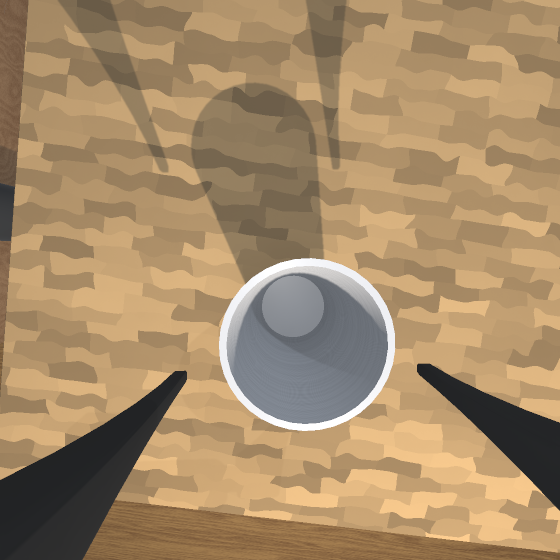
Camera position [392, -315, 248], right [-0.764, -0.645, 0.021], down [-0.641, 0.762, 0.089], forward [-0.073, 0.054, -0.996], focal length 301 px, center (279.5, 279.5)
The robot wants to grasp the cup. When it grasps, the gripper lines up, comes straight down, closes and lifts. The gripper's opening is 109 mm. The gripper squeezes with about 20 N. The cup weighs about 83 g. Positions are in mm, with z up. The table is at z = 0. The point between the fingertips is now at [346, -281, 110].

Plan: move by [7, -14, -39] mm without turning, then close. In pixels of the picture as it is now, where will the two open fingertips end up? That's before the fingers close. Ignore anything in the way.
[210, 324] and [393, 319]

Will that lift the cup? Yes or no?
Yes
